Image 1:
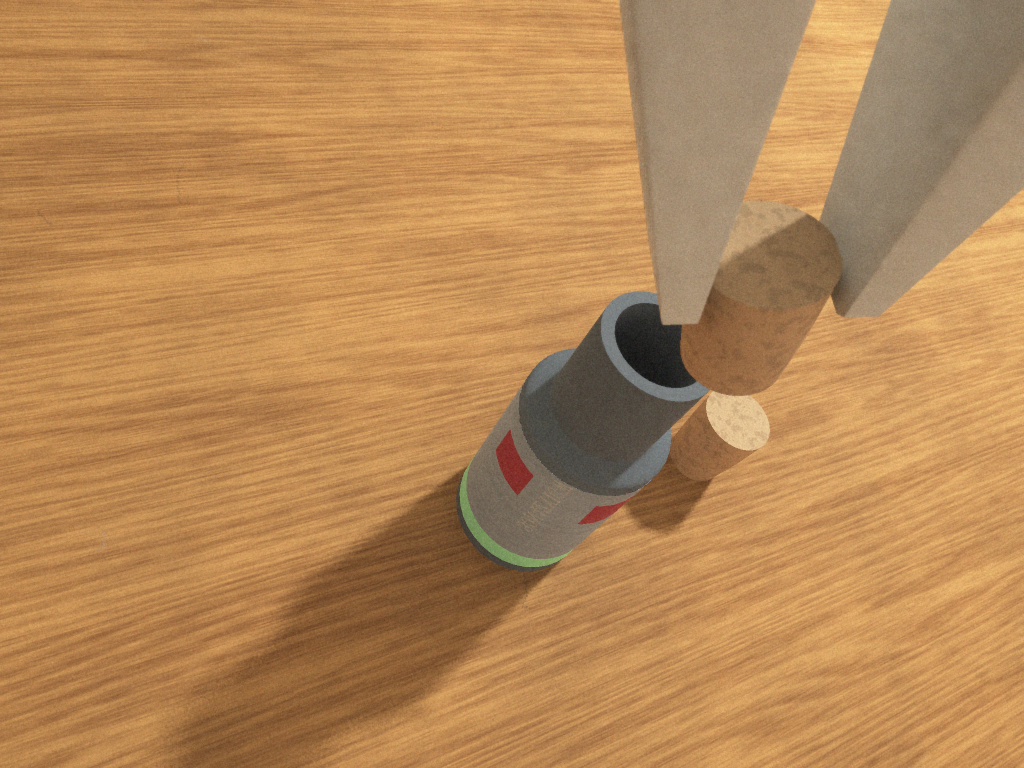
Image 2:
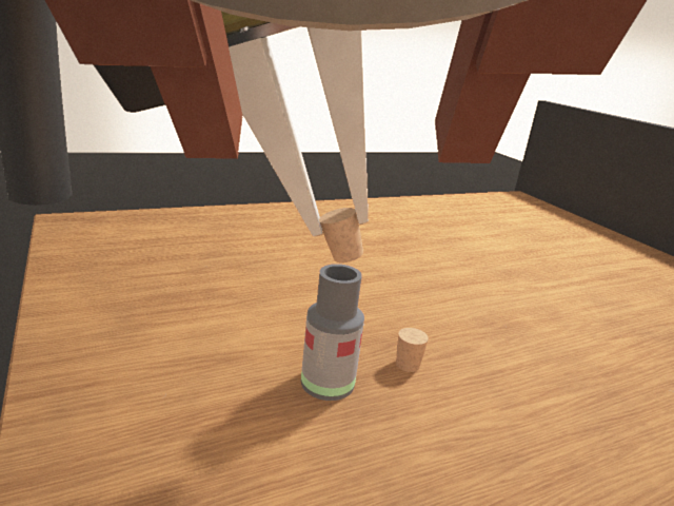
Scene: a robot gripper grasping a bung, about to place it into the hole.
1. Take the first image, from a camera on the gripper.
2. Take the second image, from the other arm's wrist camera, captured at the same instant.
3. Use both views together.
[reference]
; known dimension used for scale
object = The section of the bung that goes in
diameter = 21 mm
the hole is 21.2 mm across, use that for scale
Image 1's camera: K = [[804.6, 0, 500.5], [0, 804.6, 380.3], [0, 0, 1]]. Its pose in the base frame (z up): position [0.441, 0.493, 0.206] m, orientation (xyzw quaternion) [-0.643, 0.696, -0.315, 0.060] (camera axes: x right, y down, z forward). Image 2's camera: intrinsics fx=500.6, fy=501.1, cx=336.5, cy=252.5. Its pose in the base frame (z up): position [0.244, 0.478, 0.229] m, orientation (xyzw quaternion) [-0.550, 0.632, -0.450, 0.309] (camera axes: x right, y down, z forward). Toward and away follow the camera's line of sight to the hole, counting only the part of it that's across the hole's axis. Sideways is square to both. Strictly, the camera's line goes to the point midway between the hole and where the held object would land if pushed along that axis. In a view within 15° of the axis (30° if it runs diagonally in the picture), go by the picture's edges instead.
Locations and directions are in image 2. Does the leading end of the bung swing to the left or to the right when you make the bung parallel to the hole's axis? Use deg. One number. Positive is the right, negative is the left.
-21

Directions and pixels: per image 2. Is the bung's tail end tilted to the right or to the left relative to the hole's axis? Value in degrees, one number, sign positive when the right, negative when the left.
-21

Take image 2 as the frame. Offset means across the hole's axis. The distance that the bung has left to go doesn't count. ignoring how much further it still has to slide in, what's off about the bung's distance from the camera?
it's too close

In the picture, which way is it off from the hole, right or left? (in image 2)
right

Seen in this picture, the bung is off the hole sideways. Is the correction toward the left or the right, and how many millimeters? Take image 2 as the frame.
Toward the left, 3 mm

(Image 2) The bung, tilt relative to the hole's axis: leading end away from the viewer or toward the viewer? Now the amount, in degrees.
Away, 2°

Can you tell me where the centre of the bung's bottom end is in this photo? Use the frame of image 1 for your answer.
(731, 352)

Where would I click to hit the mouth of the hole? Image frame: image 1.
(661, 344)

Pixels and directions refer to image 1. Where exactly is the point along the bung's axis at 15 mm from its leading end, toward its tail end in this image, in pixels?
(750, 300)

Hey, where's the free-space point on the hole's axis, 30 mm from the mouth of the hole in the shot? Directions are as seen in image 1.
(741, 251)

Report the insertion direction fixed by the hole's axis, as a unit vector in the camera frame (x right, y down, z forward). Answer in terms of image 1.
[-0.32, 0.52, 0.79]

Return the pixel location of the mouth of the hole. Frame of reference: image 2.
(340, 273)

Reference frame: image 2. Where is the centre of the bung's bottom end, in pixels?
(348, 255)

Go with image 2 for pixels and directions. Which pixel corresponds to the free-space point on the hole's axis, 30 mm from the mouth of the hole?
(346, 229)

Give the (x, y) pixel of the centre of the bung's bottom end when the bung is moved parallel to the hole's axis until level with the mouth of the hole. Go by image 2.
(345, 283)

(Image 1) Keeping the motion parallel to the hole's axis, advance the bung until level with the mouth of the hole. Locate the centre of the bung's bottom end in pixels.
(678, 405)
